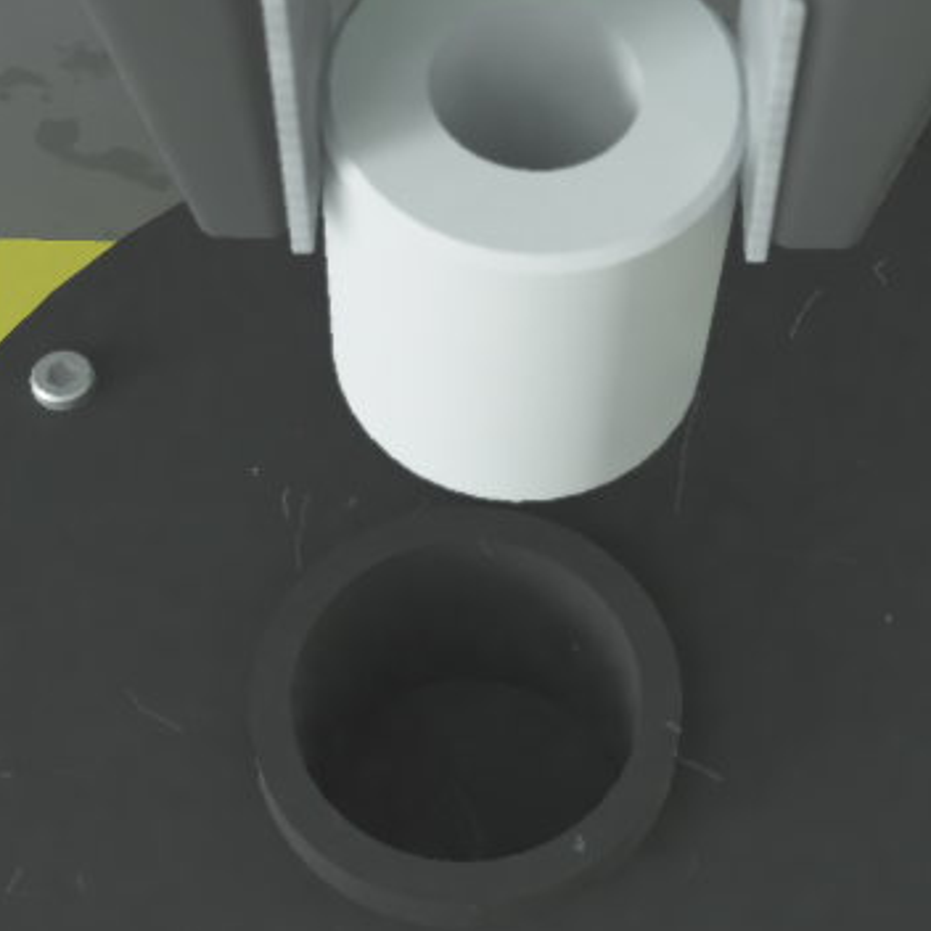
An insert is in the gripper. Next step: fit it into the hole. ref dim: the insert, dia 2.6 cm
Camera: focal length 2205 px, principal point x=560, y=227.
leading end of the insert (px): x=518, y=334
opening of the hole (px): x=466, y=693
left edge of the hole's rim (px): x=291, y=692
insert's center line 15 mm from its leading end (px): x=526, y=214
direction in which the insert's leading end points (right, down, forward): [-0.05, 0.56, 0.83]
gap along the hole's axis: 26 mm
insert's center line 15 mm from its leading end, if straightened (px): x=522, y=201
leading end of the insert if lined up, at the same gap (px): x=464, y=516
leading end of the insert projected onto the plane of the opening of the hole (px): x=514, y=523

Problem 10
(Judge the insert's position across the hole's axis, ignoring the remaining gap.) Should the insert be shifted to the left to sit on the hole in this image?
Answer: Yes

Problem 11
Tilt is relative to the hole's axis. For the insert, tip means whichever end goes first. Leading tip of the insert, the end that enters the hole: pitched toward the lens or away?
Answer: Away

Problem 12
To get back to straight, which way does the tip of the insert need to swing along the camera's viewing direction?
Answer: Toward the camera

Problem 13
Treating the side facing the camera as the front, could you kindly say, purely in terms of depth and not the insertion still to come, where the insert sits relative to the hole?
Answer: Behind it
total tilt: 4°
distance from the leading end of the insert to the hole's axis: 15 mm
